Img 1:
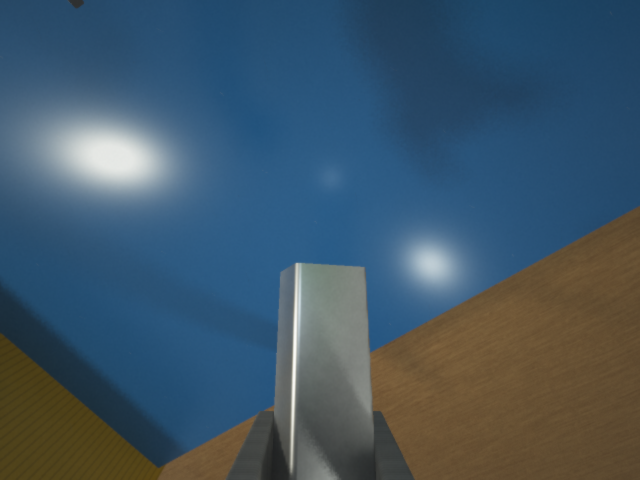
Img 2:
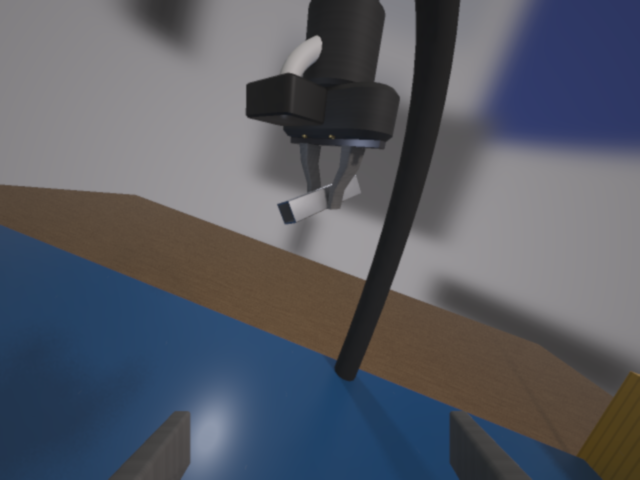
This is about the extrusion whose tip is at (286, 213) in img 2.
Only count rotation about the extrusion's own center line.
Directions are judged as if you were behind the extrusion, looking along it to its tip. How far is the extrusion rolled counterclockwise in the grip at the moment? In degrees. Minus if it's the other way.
-21
